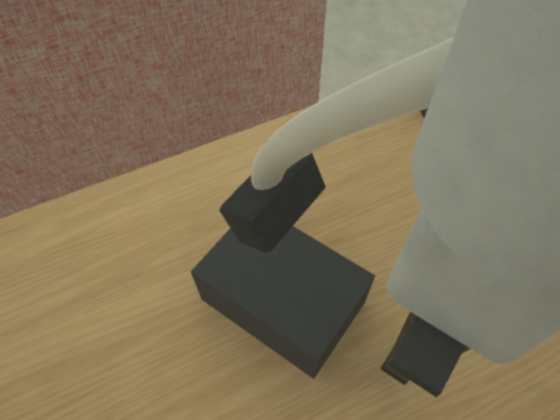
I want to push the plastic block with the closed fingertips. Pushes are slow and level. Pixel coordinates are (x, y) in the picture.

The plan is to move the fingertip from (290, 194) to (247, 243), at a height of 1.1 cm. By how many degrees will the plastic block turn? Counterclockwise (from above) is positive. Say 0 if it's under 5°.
18
